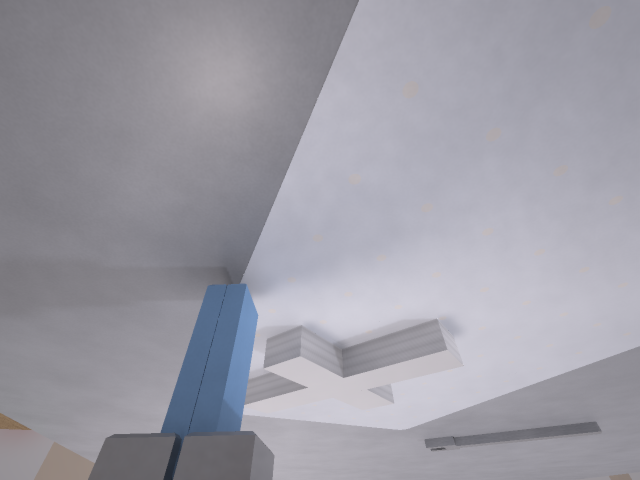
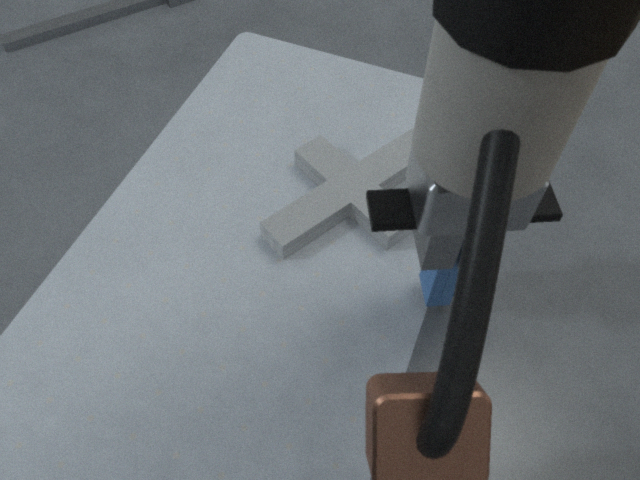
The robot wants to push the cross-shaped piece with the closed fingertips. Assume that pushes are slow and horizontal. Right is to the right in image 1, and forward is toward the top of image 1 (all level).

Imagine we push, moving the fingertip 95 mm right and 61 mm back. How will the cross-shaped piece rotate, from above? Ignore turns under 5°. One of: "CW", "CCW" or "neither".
CW

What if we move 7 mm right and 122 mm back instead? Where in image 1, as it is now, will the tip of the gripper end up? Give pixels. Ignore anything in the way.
(282, 395)

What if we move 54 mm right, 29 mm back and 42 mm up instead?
(378, 438)
